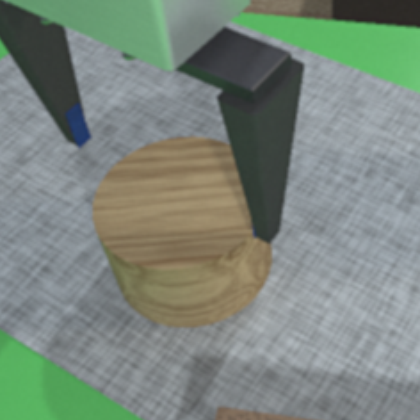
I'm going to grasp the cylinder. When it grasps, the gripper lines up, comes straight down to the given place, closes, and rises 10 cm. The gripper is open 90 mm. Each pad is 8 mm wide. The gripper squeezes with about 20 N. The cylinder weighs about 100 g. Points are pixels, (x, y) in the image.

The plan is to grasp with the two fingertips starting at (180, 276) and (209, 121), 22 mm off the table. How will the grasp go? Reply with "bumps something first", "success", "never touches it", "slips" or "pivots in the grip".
bumps something first
